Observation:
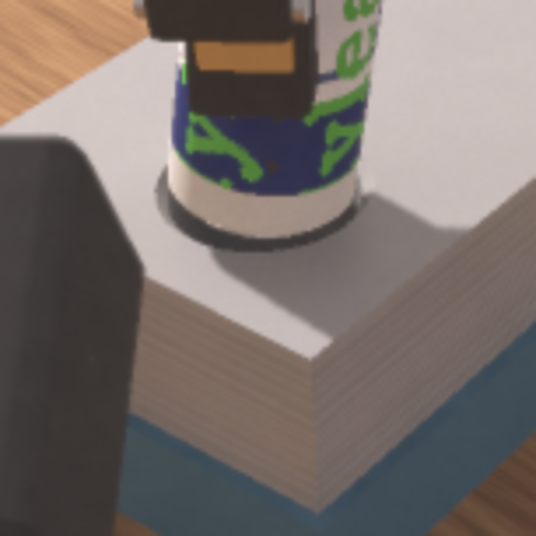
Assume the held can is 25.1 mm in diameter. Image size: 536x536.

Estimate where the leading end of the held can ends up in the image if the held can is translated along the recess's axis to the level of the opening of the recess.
(261, 206)
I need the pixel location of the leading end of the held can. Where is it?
(260, 189)
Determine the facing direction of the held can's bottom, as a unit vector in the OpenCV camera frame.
[-0.18, 0.86, 0.48]
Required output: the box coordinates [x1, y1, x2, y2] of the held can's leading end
[182, 144, 338, 237]
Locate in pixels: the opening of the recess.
(264, 185)
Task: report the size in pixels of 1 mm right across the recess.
7.4
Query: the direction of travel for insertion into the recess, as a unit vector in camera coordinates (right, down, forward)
[-0.04, 0.87, 0.50]
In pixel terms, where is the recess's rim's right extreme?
(361, 177)
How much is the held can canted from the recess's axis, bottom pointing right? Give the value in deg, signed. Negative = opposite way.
-8.5
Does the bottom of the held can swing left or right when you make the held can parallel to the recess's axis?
right
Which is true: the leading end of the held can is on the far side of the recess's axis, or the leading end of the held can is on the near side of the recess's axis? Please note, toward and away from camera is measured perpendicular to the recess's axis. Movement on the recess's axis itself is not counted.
near side
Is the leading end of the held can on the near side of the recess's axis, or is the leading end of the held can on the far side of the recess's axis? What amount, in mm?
near side, 4.6 mm
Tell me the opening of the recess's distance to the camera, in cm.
32.8 cm
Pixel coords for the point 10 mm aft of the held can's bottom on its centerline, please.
(268, 129)
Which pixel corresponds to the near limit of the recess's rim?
(268, 244)
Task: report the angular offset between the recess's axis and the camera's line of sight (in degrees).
53.9 degrees
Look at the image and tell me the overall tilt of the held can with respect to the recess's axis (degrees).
8.5 degrees
